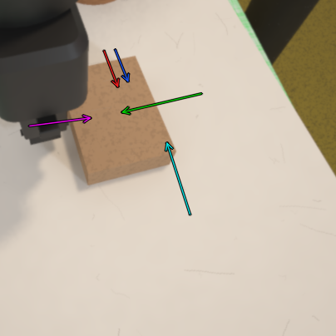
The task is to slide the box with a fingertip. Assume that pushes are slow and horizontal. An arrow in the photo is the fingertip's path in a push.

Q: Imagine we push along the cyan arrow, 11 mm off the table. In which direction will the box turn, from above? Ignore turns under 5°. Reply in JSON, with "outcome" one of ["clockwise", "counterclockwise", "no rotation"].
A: {"outcome": "counterclockwise"}

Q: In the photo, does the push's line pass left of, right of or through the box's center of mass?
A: Right of it

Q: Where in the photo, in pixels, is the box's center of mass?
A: (112, 117)

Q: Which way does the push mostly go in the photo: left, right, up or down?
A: up

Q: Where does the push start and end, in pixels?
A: From (190, 214) to (167, 143)
